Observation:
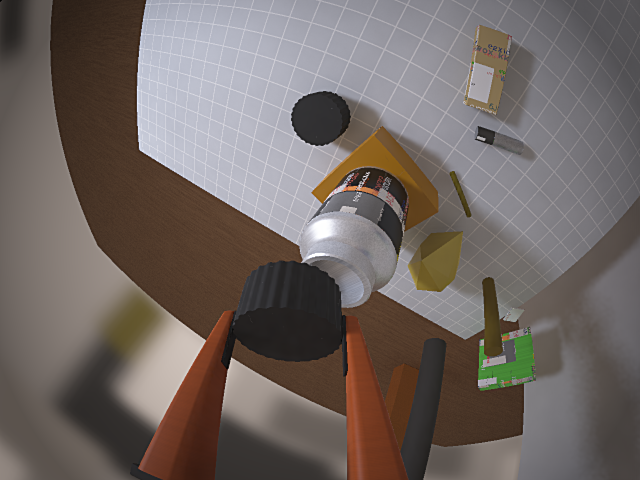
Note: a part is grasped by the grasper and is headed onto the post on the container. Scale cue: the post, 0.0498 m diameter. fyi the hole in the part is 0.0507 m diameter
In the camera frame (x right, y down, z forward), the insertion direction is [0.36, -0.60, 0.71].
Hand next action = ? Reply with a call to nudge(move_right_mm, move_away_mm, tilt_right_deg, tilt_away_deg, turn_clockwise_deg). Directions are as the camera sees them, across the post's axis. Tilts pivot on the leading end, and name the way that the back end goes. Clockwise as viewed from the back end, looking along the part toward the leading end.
nudge(18.5, 5.4, -19, 8, 0)
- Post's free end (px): (333, 284)
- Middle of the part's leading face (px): (292, 296)
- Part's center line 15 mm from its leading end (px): (289, 317)
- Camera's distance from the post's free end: 16.4 cm
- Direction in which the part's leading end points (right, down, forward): [0.01, -0.63, 0.77]
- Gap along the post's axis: 26 mm
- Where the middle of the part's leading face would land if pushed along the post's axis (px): (310, 265)
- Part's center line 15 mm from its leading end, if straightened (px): (279, 316)
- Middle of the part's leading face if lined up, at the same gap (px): (318, 315)
